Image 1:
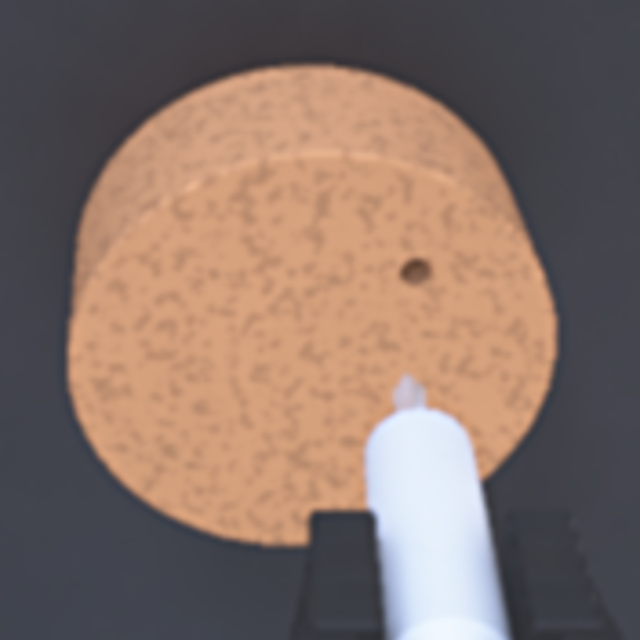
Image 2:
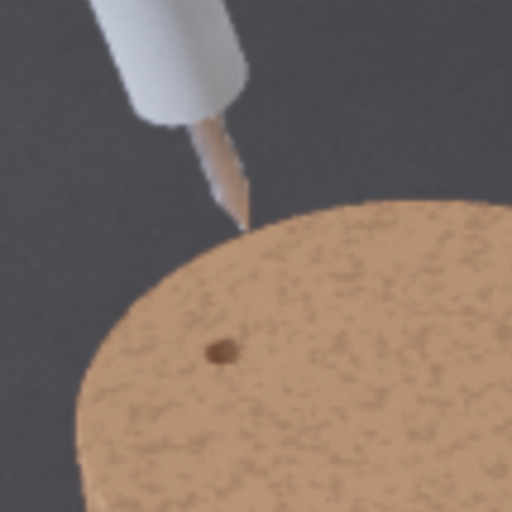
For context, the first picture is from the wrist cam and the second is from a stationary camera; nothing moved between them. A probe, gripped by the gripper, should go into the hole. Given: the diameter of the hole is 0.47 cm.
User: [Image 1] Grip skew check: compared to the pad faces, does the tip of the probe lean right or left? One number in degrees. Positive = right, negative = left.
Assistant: 0
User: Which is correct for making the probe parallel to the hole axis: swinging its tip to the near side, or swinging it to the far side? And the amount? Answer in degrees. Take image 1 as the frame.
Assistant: 13 degrees to the near side
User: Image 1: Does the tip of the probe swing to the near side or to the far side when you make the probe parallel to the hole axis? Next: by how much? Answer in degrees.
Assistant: 13 degrees to the near side
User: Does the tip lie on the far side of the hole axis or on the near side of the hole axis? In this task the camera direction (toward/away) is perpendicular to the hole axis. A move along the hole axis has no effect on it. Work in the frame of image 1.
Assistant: Far side
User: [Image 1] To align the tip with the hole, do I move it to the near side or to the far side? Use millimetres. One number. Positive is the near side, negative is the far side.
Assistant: +2
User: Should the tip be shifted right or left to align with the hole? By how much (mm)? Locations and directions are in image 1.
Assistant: 5 mm right
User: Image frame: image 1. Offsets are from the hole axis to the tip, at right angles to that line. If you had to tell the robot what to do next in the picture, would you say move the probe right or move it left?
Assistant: I'd say move it right.
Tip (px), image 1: [406, 374]
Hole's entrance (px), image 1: [416, 271]
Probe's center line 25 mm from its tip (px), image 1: [419, 465]
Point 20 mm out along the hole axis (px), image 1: [438, 353]
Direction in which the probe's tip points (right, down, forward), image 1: [0.00, -0.58, 0.81]
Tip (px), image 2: [246, 229]
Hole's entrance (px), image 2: [224, 352]
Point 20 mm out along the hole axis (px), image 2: [207, 214]
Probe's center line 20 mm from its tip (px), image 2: [197, 104]
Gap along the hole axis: 20 mm
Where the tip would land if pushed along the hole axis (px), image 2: [262, 365]
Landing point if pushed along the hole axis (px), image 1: [387, 293]
